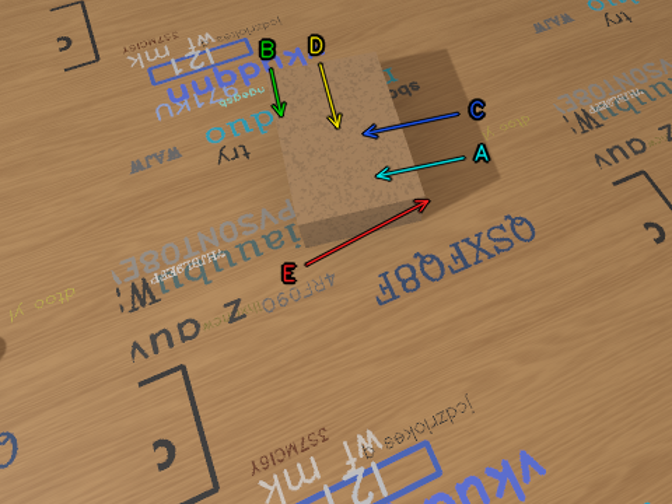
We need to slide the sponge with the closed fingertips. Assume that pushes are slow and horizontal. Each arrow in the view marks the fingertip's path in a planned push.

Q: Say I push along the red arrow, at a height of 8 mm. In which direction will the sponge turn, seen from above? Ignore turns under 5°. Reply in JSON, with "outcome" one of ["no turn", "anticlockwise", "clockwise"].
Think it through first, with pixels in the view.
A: The push goes from (306, 264) to (427, 200).
In the view, it goes mostly right.
The center of mass is at (342, 145). Projected to the push's height, it's at (342, 152).
The push's line passes below the center of mass.
Pushing right, below the center of mass, turns it counterclockwise.
Answer: {"outcome": "anticlockwise"}
